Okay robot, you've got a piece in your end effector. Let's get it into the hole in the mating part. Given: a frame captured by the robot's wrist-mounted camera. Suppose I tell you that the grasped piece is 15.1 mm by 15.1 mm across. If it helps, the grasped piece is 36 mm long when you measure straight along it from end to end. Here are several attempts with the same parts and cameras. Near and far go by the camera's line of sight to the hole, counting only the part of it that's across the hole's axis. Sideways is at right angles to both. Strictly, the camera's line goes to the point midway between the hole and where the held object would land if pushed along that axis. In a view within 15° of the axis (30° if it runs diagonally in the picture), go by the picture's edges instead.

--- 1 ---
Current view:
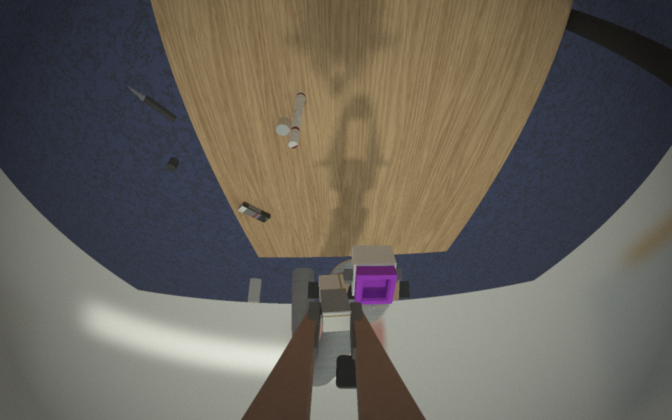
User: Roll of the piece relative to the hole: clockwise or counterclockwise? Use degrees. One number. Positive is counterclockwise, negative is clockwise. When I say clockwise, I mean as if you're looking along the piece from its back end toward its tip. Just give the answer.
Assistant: -1
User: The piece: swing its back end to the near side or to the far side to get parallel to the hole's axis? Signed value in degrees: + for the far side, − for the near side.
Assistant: 4
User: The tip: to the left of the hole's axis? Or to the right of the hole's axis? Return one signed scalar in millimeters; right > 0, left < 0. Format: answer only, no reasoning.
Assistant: -30.0
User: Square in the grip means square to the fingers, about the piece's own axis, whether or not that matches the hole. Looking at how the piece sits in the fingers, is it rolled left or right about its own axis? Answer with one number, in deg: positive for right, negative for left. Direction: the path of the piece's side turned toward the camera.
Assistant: 0
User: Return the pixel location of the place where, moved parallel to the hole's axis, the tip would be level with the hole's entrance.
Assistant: (330, 277)

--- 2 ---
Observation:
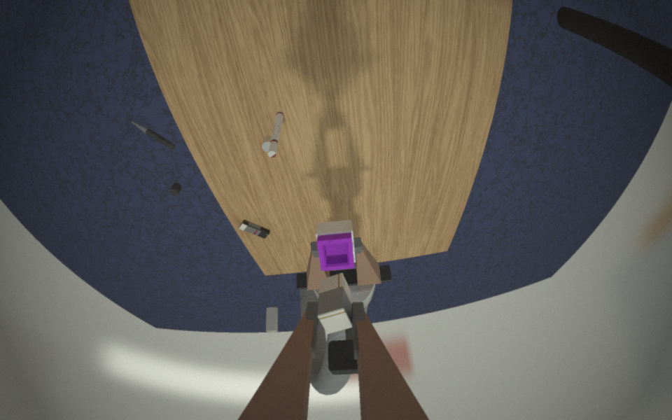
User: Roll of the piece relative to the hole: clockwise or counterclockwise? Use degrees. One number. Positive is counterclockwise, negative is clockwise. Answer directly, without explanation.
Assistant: 16
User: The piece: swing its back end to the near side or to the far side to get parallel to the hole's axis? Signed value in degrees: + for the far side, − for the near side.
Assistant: 1
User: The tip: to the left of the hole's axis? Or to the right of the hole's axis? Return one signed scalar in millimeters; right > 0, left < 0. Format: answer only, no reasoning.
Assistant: -0.1
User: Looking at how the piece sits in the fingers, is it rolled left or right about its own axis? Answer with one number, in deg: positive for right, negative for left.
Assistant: -22
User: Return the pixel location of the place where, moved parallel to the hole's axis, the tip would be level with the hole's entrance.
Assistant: (335, 253)

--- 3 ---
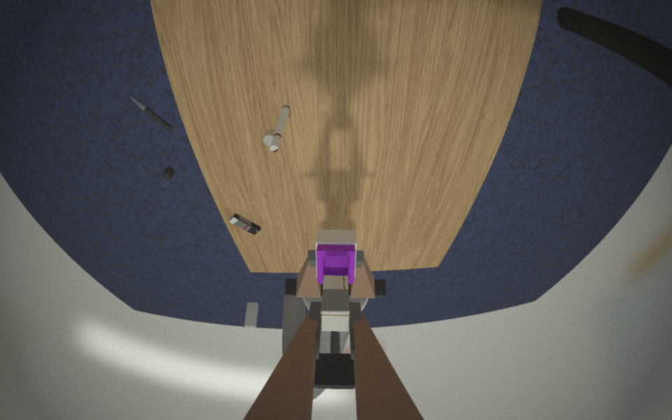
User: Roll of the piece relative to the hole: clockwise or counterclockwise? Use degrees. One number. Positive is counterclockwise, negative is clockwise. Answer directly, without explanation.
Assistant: 0
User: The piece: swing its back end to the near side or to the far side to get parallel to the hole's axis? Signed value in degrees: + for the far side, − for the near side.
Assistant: 0
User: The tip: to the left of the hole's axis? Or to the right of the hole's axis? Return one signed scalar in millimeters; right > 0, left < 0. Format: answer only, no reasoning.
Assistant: 0.0
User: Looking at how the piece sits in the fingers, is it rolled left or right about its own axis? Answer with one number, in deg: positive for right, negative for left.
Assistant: 0
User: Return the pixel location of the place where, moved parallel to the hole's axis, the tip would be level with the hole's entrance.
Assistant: (335, 267)

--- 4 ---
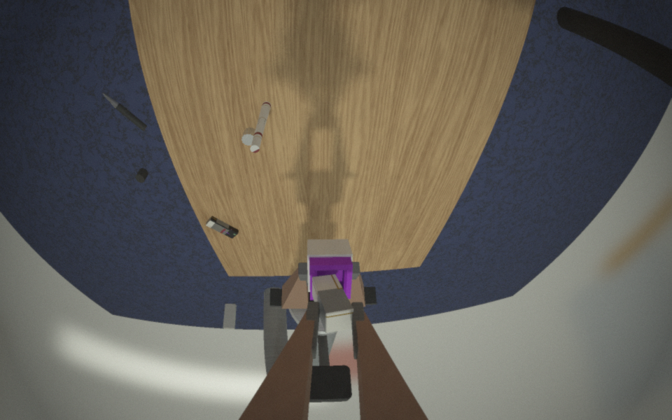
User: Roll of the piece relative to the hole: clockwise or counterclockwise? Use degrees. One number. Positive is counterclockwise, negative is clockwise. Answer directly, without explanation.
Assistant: 0
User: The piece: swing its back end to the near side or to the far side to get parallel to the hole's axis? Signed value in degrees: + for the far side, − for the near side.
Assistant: -2
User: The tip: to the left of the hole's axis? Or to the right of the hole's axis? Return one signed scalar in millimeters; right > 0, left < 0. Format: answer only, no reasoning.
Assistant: -4.9
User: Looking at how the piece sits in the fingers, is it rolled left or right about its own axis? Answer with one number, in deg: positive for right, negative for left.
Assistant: 1
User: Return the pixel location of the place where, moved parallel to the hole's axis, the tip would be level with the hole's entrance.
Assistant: (323, 283)

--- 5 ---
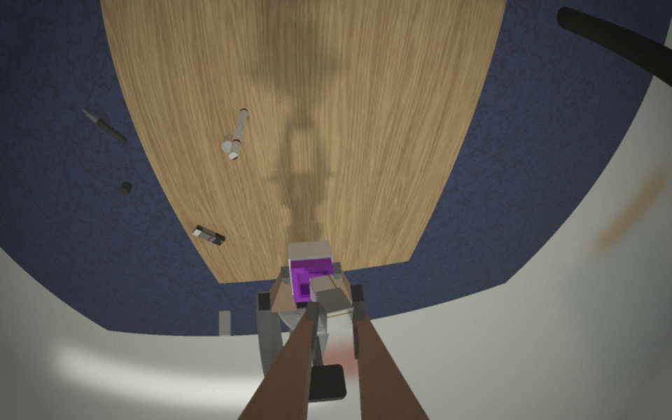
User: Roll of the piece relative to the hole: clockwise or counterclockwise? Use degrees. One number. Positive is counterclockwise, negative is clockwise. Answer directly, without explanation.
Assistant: -2
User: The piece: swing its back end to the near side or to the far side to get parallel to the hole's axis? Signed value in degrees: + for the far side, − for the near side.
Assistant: -1
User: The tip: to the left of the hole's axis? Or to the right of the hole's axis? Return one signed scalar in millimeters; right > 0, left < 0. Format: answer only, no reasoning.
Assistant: 5.1
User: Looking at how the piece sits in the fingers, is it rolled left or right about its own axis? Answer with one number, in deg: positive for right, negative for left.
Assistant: 0
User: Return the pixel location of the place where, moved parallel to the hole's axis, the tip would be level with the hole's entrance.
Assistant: (320, 281)

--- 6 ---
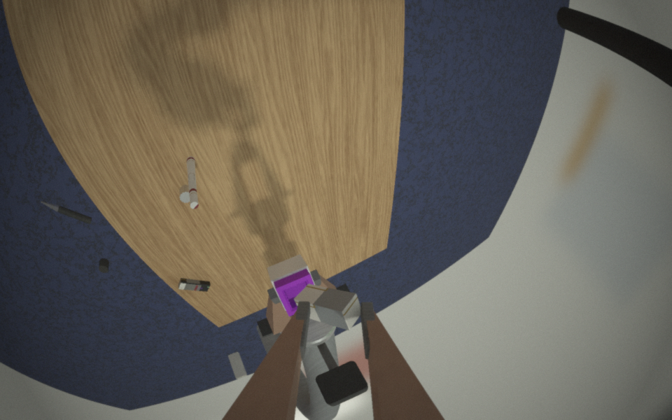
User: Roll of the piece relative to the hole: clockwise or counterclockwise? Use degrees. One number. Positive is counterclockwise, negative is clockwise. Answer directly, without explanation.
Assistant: 2
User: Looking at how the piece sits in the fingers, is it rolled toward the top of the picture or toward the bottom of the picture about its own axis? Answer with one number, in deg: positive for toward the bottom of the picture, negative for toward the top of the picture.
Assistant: 29
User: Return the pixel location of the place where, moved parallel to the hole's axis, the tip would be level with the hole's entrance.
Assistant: (295, 280)

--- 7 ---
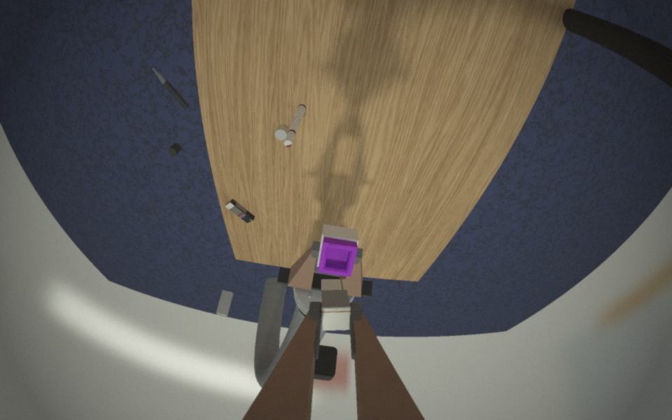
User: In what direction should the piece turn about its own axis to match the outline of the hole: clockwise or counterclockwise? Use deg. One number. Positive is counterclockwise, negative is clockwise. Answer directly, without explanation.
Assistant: -10
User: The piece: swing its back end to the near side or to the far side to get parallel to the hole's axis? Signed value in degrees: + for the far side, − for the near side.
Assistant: 7
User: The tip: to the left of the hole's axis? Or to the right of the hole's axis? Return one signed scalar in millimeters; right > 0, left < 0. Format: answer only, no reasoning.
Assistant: -3.0
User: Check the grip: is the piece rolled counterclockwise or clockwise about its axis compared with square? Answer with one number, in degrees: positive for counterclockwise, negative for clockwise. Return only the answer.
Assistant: 0
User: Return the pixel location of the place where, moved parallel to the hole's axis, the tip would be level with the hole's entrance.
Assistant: (333, 259)

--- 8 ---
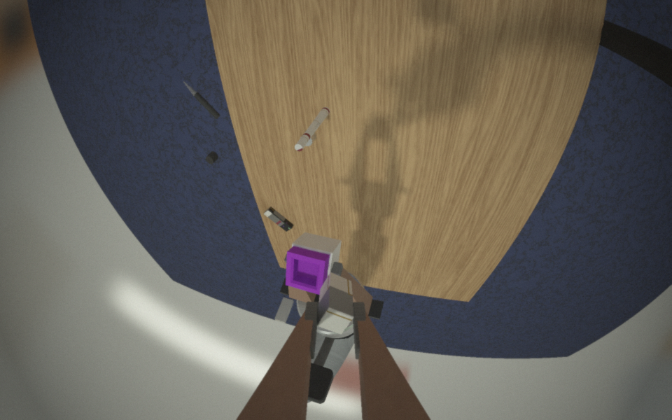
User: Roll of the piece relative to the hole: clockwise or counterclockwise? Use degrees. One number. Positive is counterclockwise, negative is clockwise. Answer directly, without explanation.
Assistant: -20
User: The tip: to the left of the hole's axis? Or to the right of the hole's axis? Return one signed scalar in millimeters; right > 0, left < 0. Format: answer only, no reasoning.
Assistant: 21.6
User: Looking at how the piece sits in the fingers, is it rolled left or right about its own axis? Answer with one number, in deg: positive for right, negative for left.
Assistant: 26
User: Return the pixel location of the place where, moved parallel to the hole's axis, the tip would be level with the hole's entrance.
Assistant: (337, 281)
